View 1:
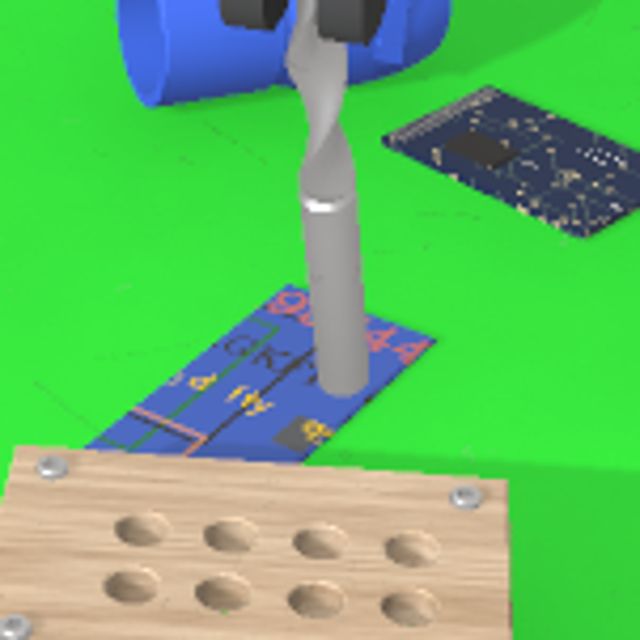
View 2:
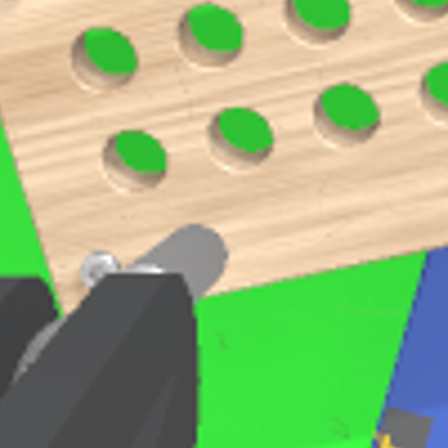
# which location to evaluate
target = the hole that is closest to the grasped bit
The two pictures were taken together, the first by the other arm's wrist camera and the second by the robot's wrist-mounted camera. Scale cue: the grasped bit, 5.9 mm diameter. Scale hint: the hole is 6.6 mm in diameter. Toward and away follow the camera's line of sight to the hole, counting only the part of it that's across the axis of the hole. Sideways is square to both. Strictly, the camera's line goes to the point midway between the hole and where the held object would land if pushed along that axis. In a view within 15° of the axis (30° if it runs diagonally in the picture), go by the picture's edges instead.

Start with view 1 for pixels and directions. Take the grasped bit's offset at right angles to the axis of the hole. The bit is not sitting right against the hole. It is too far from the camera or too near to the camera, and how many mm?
Too far from the camera, by 4 mm.
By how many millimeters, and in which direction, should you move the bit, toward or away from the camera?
4 mm toward the camera
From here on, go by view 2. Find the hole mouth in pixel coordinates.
[239, 140]
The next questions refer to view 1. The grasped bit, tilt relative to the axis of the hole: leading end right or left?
Right
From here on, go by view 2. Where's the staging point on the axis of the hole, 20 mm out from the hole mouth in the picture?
[194, 214]
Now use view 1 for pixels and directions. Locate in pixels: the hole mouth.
[321, 541]
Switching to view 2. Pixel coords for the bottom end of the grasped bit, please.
[195, 256]
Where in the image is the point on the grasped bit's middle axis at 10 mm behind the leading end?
[178, 271]
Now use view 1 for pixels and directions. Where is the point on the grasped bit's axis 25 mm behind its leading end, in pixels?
[329, 215]
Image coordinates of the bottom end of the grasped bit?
[344, 380]
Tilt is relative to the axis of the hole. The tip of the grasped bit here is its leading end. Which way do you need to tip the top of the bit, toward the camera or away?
away
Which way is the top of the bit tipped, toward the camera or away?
toward
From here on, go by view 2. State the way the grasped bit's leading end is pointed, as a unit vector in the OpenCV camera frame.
[-0.08, 0.02, 1.00]
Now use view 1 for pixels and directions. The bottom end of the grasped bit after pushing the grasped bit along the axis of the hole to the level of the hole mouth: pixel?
[329, 524]
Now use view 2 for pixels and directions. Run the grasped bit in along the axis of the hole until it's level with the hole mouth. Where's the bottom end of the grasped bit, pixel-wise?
[241, 175]
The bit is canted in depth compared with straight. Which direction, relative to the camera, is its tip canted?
Away from the camera
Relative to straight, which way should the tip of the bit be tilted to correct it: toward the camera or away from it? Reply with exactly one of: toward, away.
toward
